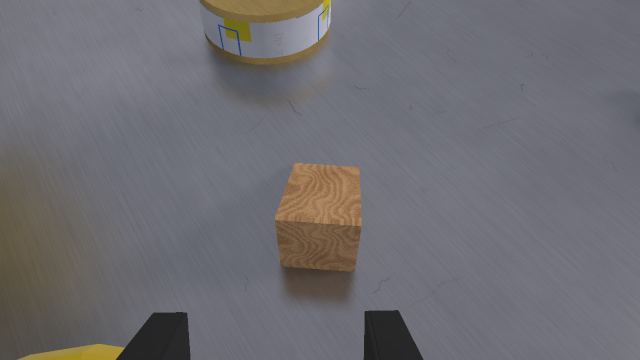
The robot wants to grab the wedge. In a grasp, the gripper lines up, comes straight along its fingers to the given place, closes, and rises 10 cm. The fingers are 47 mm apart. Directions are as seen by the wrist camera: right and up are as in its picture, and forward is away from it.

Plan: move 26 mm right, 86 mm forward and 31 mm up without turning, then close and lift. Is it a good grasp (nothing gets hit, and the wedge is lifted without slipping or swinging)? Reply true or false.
false

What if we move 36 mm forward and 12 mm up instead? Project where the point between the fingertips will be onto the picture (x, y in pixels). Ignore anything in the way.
[286, 268]

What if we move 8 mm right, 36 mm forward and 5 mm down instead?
[310, 318]

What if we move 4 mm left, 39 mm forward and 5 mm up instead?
[274, 287]

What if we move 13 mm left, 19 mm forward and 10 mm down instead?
[242, 350]
